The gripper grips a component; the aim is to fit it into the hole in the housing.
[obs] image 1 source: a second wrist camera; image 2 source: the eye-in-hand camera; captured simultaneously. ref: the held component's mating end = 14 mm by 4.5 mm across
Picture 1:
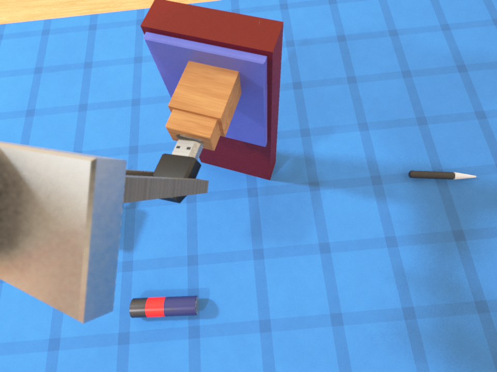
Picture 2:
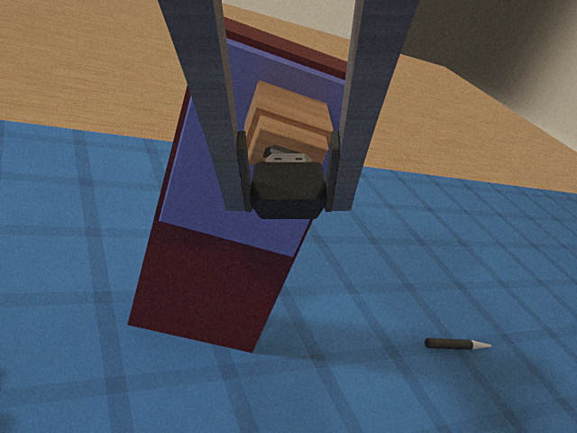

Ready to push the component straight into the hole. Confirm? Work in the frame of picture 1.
No. Roll the component 20° clockwise, as seen from its rear end. Then guide it straight in.
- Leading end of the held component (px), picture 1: (189,142)
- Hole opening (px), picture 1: (190,139)
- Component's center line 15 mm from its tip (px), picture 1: (176,170)
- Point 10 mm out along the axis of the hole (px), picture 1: (182,157)
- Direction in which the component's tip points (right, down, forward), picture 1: [0.32, -0.89, 0.33]
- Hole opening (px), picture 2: (287,156)
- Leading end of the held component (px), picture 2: (288,159)
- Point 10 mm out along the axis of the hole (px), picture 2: (288,171)
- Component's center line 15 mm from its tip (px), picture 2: (288,182)
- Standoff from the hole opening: 1.8 mm
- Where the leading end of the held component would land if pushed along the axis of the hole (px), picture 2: (288,157)
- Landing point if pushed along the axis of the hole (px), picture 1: (190,139)
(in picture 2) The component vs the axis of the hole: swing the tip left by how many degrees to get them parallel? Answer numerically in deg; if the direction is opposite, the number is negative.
1
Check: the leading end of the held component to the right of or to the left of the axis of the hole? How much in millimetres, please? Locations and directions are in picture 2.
0.2 mm right
